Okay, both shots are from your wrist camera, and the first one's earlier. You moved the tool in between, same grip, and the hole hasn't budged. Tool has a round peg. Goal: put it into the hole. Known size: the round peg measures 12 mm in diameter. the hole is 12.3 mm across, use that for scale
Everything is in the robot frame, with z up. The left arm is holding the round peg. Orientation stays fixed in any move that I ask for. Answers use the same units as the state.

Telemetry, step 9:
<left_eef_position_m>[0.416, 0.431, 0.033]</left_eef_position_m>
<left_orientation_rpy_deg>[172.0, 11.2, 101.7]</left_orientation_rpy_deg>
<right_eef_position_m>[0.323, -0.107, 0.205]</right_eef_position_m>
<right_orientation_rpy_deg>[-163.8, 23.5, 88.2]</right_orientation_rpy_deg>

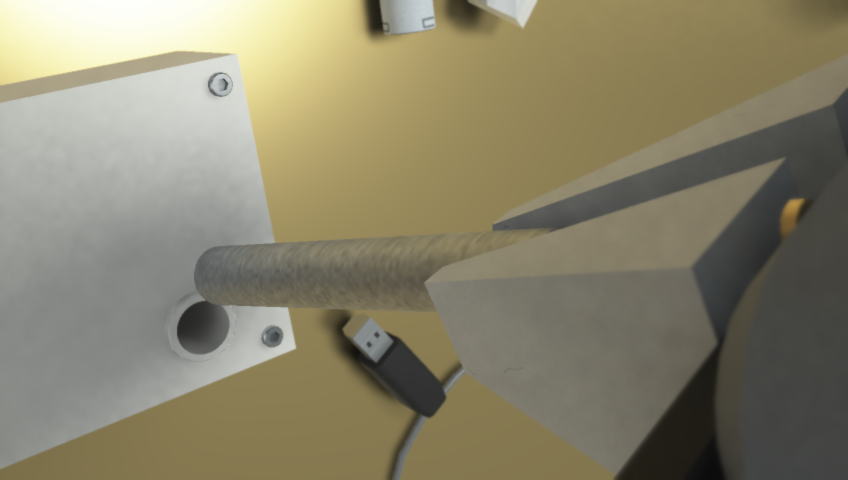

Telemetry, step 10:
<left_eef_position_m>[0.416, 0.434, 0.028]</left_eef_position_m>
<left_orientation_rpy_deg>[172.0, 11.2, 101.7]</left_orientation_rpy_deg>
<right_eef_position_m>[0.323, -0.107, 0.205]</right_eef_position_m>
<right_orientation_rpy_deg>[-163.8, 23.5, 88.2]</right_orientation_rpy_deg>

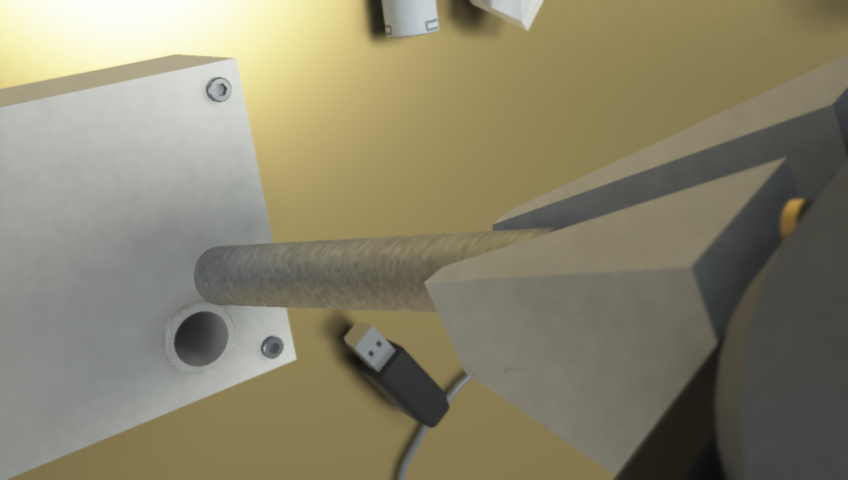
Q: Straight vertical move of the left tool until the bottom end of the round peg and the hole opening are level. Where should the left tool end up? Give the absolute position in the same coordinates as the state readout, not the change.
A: [0.416, 0.434, 0.019]
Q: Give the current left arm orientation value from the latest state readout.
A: [172.0, 11.2, 101.7]
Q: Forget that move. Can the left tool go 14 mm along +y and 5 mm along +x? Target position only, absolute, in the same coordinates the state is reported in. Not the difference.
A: [0.421, 0.448, 0.028]
